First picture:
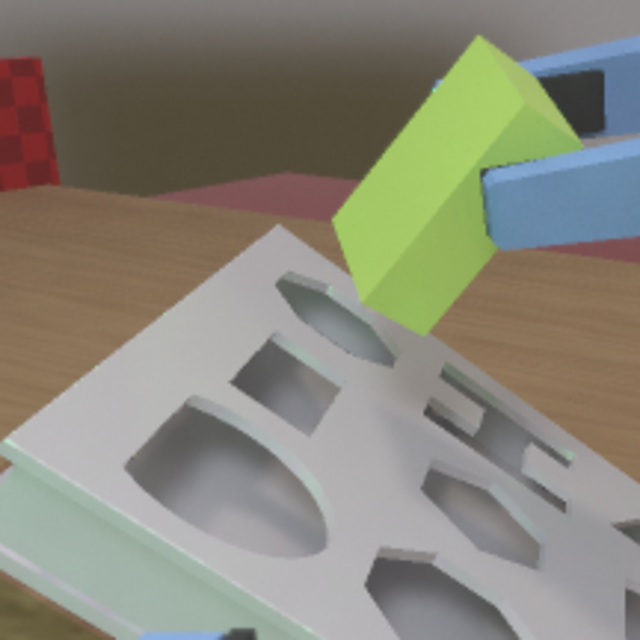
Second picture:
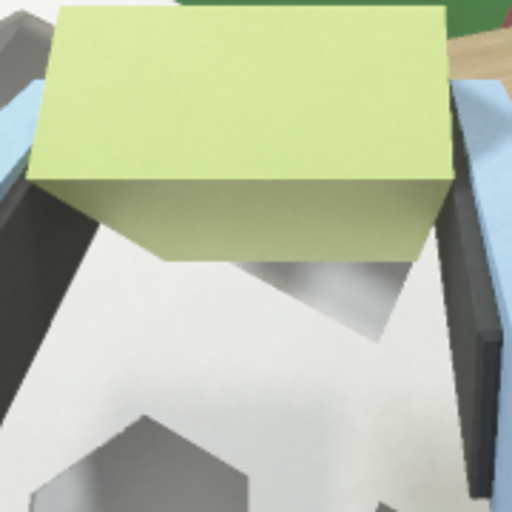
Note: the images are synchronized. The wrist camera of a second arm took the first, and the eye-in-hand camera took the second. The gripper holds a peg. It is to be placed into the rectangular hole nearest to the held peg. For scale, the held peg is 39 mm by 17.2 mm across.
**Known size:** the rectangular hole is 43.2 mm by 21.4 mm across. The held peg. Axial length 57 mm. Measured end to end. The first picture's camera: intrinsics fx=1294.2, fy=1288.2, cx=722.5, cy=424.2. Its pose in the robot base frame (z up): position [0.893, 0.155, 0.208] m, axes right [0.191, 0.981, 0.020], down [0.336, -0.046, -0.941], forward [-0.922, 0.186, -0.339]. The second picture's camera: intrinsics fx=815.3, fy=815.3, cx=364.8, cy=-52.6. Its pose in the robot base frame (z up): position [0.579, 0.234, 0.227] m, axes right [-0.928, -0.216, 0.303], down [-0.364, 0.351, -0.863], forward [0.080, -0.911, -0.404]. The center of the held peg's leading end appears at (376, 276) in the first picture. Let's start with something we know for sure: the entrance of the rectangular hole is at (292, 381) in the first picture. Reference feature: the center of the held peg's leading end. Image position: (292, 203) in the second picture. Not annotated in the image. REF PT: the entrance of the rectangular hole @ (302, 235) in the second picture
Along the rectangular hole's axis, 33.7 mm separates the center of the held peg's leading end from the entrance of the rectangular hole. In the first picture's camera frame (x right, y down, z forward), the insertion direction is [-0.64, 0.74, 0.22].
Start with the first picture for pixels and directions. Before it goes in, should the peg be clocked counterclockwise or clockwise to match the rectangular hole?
clockwise
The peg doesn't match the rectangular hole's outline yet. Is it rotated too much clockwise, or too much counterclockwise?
It's rotated too much counterclockwise.
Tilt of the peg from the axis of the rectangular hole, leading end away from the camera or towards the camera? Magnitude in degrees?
away, 1°
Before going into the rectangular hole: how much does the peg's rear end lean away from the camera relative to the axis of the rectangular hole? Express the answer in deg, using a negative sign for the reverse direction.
-1
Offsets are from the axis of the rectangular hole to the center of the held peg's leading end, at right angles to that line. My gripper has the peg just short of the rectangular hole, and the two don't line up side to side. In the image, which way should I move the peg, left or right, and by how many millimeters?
Left, 1 mm
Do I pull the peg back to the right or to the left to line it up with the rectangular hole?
left
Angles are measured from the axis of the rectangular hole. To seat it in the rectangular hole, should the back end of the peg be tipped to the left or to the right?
left
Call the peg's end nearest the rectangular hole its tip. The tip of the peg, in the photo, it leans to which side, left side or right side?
left
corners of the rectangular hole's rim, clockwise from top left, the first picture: (276, 330), (347, 379), (310, 438), (228, 382)
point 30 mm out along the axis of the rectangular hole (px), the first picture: (364, 286)
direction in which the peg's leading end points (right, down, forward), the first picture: [-0.66, 0.71, 0.23]
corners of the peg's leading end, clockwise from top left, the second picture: (175, 148), (414, 148), (417, 260), (163, 260)
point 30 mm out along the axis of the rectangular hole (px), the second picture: (296, 202)
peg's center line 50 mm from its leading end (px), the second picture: (255, 110)
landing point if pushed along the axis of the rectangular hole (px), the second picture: (300, 239)
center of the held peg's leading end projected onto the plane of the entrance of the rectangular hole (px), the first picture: (295, 383)
